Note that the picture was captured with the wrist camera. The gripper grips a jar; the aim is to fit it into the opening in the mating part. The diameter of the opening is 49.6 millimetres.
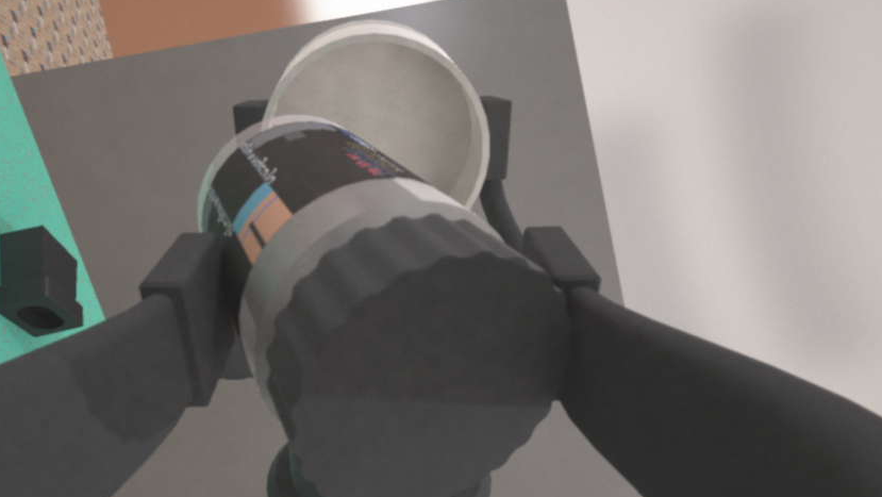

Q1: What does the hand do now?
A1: Tilt the jar's tail end 20° left and 4° away from the camera, pivoting on its leading end. Shift the jar 18 mm right and 9 mm towards the camera. Then slide it straight in.
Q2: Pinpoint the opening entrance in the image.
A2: (375, 158)
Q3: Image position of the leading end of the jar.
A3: (293, 209)
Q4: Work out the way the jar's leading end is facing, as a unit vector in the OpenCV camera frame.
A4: [-0.39, -0.46, 0.79]
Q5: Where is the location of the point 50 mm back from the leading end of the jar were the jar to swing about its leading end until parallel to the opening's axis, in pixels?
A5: (264, 346)
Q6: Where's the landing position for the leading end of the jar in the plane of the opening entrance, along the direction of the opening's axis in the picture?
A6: (297, 190)
